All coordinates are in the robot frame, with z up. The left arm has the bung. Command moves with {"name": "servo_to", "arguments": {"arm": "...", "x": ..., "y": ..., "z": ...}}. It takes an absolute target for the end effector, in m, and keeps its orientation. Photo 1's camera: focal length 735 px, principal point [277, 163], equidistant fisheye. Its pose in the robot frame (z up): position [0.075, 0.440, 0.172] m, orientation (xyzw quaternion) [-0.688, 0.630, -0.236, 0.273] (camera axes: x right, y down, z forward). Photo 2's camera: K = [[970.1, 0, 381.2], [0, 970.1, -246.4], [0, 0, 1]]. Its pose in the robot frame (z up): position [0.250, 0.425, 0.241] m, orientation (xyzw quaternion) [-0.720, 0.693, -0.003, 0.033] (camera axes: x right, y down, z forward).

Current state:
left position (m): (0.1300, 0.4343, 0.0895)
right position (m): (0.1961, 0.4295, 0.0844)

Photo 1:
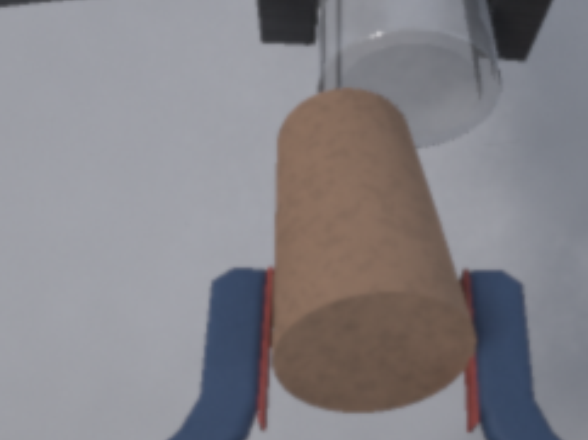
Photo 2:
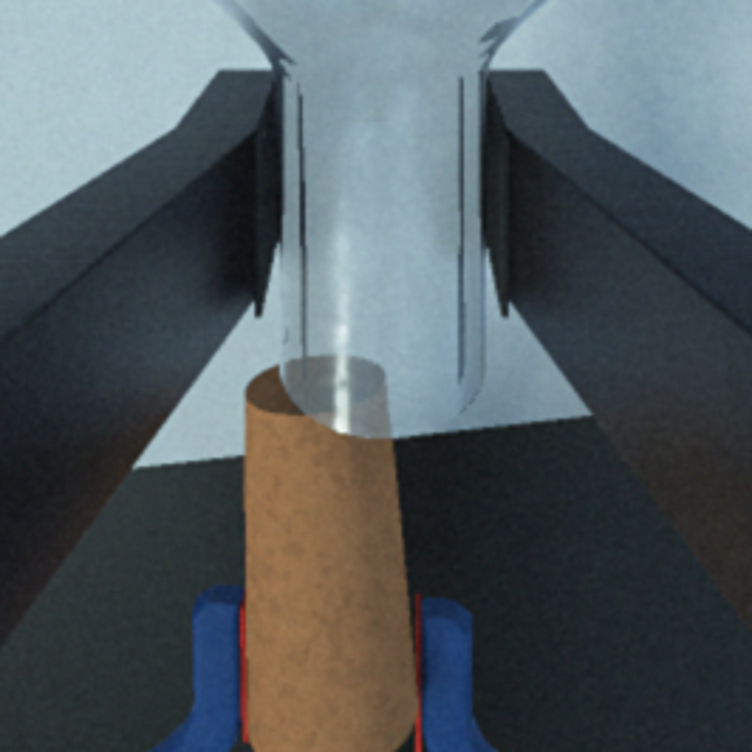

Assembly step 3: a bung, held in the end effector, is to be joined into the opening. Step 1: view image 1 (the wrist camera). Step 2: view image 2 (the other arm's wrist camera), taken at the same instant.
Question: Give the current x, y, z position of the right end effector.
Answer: (0.1961, 0.4295, 0.0844)
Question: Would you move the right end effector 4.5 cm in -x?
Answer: {"name": "servo_to", "arguments": {"arm": "right", "x": 0.1511, "y": 0.4295, "z": 0.0844}}
